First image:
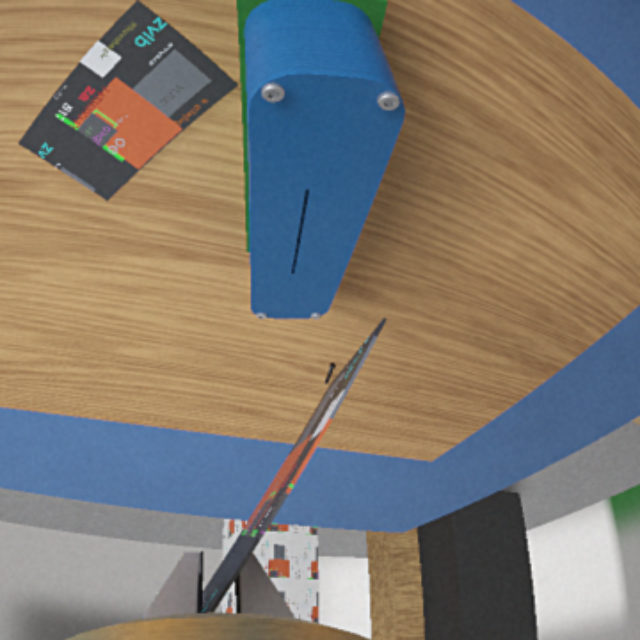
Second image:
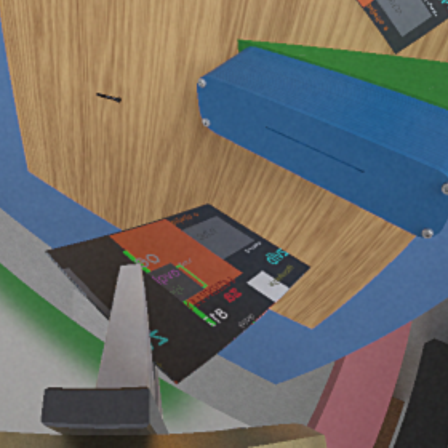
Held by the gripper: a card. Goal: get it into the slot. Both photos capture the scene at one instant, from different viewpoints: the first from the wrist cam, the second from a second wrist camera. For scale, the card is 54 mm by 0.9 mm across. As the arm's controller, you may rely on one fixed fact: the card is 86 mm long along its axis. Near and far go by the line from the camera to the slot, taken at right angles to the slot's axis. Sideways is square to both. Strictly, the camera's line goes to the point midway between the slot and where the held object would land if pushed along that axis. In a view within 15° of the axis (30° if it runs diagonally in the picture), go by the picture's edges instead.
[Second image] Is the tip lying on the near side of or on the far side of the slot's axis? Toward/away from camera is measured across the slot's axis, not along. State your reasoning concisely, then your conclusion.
The second image: tip at (257, 234), slot at (312, 148)
The first image: tip at (354, 356), slot at (299, 237)
Let g be the gap along the axis, d the offset away from the second image's camera, and s the offset downward in the second image
s ≈ 9.5 mm
In the second image it looks 40.2 mm out along the axis: 0.74 g + 0.68 d - 0.02 s = 40.2
In the first image it looks 14.9 mm across the axis (right is positive): 0.83 d + 0.56 s = 14.9
Solving: g = 44.0 mm, d = 11.5 mm
=> Far side

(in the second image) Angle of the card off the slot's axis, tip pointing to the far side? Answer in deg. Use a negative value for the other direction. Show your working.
If it were straight, the card would be seen about 61° from end-on
It's seen about 30° from end-on
Its tail end leans 61 - 30 = 31° to the near side, so its tip points to the far side
=> 31

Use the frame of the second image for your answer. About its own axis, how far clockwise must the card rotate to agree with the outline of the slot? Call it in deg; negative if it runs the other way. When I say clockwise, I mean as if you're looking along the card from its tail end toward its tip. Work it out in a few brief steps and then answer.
Across its tip, its midline runs from (210, 205) to (307, 265)
Matched to the slot, that would run from (209, 208) to (309, 262)
So it's rolled about 4° clockwise
=> -4

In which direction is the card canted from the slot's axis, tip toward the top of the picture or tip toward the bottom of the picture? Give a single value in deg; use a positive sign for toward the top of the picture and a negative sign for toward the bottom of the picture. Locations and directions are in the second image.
-7
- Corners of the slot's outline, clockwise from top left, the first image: (305, 191), (309, 191), (294, 272), (291, 272)
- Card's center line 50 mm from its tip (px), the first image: (271, 497)
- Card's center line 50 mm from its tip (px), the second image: (186, 274)
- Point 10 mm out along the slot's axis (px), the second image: (301, 160)
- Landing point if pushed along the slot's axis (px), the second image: (315, 174)
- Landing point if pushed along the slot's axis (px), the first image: (342, 234)

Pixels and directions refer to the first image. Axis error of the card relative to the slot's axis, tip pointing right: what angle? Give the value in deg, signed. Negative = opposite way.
29

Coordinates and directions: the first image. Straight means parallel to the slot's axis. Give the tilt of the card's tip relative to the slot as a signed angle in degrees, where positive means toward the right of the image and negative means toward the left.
+29°
